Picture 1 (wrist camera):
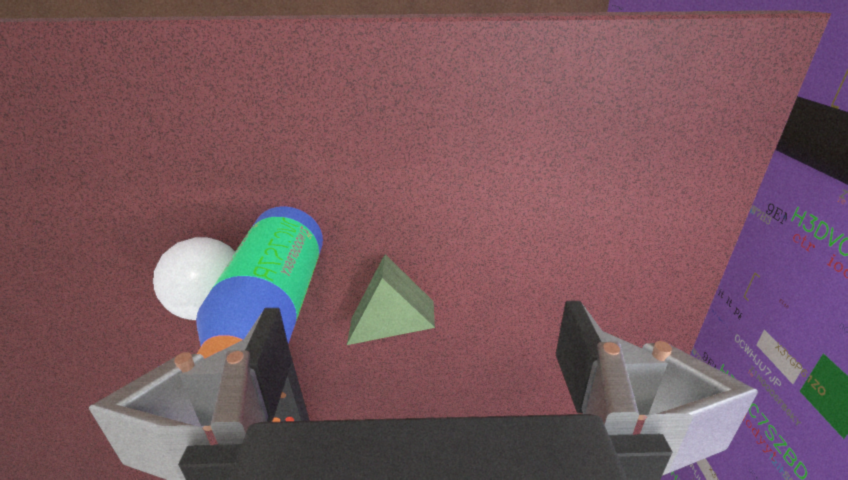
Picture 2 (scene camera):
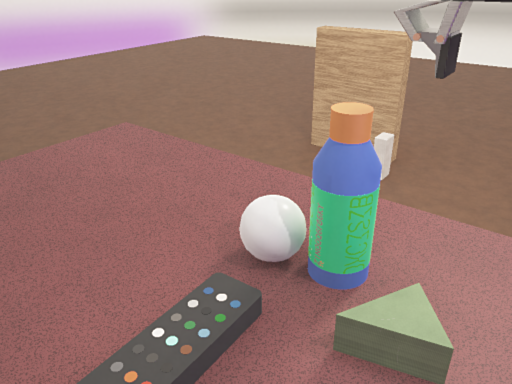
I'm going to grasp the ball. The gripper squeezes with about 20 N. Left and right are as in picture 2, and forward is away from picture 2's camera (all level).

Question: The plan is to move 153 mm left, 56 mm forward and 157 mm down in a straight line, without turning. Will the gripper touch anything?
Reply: Yes.
